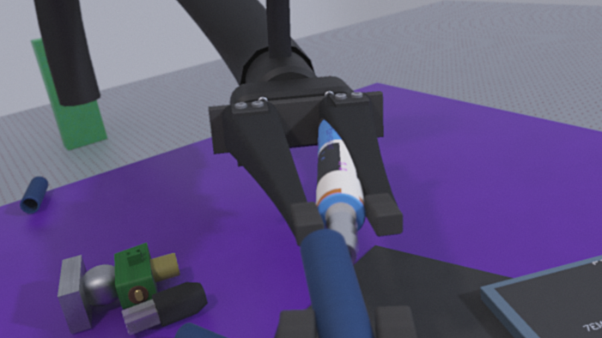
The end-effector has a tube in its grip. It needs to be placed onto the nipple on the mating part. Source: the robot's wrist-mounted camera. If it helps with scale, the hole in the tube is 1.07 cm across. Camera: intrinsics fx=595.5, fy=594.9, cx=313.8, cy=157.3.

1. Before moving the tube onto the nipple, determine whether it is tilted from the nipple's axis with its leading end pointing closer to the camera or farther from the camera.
Closer

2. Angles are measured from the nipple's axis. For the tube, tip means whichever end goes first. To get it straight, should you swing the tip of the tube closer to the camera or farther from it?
farther

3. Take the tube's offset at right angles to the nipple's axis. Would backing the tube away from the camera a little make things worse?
No

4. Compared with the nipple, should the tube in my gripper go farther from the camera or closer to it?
It should go farther from the camera.

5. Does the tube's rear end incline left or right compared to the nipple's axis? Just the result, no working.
Right
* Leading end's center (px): (322, 245)
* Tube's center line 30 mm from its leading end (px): (344, 329)
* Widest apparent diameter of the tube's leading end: 46 px
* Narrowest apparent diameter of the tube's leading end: 33 px
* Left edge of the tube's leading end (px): (299, 249)
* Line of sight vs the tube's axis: 45°
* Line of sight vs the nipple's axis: 29°
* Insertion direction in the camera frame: [0.02, -0.34, 0.94]
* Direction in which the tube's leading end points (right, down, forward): [-0.17, -0.58, 0.80]
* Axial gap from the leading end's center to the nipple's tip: 0.22 cm
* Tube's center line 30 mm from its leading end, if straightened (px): (322, 305)
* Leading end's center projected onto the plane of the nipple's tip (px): (322, 242)
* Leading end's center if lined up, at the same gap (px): (343, 259)
